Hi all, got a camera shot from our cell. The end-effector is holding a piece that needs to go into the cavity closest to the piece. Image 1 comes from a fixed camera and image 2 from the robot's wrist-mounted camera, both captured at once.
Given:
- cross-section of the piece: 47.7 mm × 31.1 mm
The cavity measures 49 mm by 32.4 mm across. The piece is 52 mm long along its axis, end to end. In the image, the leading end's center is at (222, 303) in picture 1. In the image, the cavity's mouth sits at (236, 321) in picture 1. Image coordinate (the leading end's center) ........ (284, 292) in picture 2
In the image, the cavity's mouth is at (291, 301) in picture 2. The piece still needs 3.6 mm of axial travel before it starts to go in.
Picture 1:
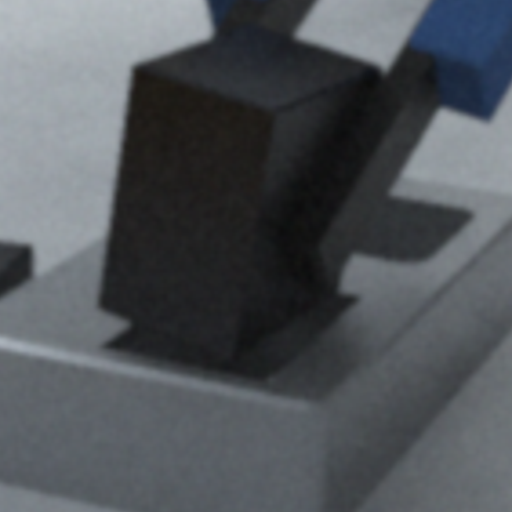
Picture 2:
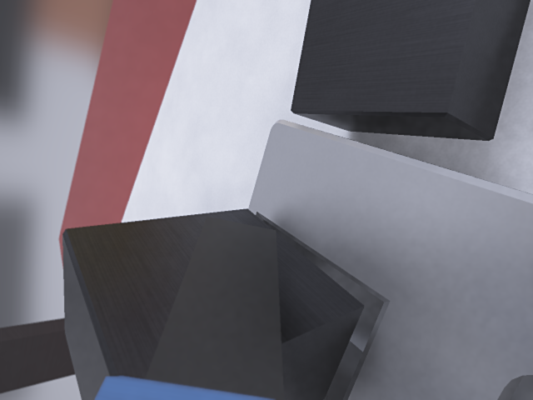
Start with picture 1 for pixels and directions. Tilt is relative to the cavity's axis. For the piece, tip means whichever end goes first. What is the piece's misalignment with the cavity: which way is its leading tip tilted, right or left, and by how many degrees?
Left, 7 degrees

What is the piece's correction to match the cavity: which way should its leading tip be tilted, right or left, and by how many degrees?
Right, 7 degrees

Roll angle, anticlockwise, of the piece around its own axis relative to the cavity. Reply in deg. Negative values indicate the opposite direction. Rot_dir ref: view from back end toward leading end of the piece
-5

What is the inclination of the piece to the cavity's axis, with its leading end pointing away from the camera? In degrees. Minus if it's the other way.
+3
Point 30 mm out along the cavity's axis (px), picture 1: (241, 182)
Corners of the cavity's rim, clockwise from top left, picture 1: (112, 346), (215, 271), (351, 297), (261, 377)
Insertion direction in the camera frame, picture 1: [-0.06, 0.91, 0.40]
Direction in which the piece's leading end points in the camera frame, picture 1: [-0.19, 0.88, 0.44]
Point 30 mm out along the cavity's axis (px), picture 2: (202, 320)
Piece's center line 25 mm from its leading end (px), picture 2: (207, 318)
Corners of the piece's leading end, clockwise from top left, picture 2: (250, 211), (362, 305), (325, 392), (233, 285)
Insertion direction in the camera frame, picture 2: [0.75, 0.05, 0.66]
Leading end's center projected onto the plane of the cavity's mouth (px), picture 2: (292, 291)
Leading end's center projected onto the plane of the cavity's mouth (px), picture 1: (221, 319)
